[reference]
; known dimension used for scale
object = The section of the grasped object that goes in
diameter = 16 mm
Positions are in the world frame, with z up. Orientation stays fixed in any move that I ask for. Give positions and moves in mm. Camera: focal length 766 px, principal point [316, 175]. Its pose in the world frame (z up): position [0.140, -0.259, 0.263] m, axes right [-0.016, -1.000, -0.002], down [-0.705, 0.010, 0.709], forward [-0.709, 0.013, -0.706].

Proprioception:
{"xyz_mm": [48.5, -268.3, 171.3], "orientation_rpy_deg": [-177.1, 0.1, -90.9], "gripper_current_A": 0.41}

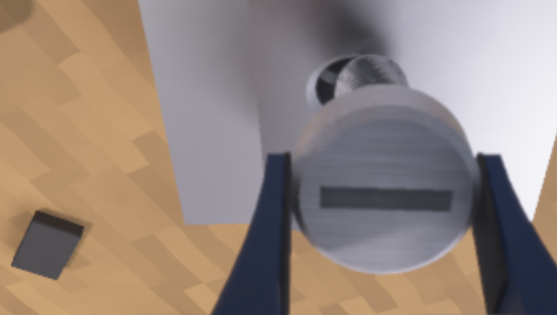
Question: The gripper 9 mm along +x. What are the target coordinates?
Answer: [57.5, -268.3, 171.3]
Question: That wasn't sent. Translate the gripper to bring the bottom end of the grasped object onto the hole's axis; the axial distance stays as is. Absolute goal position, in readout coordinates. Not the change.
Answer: [44.2, -264.6, 171.3]
